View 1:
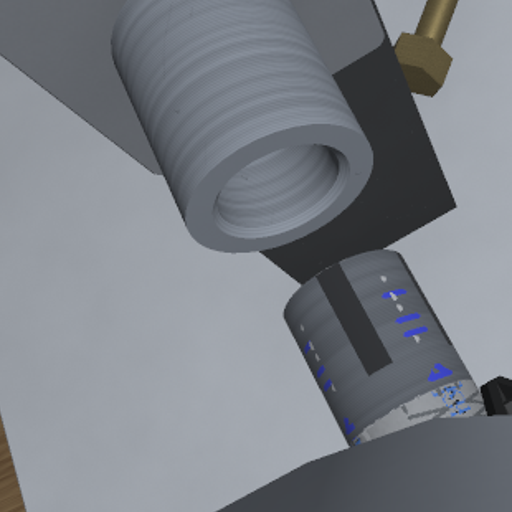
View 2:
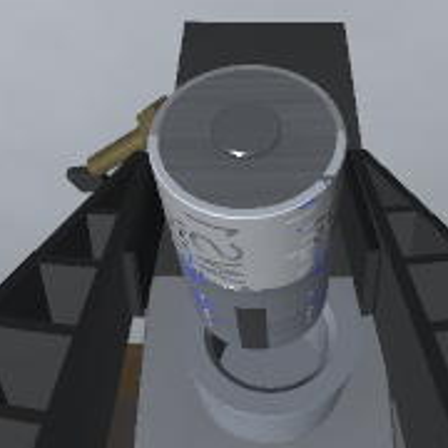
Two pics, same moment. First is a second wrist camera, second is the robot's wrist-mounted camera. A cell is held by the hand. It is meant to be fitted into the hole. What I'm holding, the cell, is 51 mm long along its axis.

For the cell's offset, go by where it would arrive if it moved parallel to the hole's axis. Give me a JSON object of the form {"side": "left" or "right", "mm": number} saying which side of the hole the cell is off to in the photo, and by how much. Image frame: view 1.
{"side": "right", "mm": 2.5}
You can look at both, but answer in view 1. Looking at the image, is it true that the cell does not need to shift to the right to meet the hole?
Yes
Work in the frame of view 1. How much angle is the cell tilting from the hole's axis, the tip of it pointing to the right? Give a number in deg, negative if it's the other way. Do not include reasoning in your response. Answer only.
-2
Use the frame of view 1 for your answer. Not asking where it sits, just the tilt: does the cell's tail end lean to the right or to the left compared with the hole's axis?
right
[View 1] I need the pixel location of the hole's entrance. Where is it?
(283, 194)
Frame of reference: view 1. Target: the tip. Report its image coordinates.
(343, 288)
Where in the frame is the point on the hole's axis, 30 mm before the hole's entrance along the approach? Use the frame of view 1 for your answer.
(344, 318)
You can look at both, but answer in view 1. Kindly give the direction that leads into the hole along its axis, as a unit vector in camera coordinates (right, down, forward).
[-0.44, -0.85, 0.28]
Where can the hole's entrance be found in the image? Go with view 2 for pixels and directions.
(270, 332)
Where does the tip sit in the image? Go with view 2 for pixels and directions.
(259, 289)
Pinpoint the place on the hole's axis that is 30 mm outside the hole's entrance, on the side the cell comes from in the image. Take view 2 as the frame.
(271, 281)
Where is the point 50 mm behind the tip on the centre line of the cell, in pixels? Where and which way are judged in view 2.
(246, 132)
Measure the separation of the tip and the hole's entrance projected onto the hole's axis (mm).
24.0 mm
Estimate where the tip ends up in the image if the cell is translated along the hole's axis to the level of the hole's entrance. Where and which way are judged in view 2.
(260, 328)
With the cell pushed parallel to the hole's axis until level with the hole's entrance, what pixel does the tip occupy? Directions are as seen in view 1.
(294, 190)
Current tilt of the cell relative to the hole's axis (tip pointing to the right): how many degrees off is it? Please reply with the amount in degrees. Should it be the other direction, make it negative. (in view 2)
1
